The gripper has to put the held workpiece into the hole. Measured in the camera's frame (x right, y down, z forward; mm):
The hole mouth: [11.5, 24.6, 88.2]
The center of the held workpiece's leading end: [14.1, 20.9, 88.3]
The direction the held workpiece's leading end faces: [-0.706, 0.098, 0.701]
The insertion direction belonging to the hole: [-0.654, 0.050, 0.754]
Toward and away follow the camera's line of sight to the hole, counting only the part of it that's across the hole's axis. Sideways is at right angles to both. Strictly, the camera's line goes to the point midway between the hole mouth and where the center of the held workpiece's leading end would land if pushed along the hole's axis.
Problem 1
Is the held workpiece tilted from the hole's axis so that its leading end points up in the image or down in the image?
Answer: down

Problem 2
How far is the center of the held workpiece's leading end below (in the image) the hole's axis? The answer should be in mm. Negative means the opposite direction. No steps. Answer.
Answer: -4.0

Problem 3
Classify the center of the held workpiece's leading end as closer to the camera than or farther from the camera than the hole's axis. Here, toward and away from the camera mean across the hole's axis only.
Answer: farther

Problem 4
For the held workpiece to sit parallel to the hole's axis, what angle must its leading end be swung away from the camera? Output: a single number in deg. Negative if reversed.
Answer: +3
